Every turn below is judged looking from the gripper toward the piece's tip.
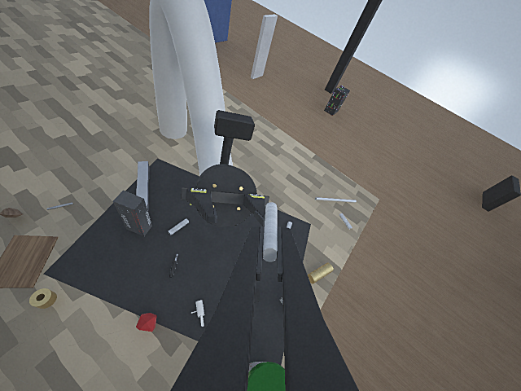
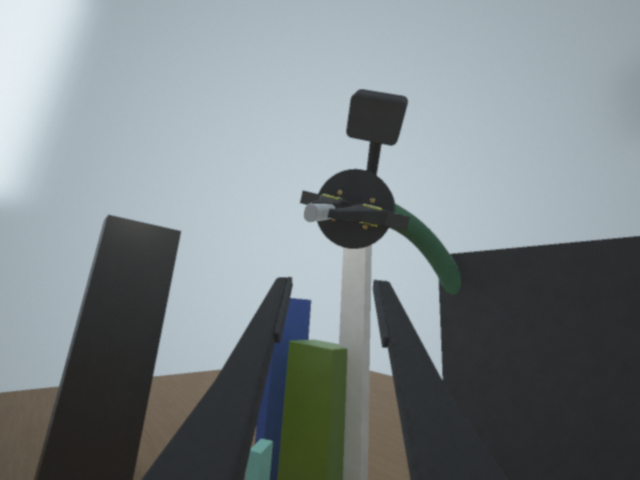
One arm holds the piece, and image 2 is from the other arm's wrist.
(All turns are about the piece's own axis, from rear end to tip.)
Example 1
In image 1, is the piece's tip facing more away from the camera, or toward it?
away
